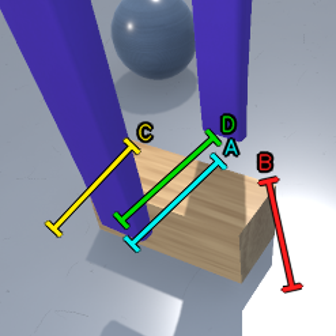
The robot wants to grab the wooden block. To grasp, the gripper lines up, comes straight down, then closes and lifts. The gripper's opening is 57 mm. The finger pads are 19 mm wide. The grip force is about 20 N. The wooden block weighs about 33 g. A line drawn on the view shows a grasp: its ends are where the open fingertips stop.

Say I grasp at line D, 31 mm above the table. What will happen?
The fingers miss it, and close on air.
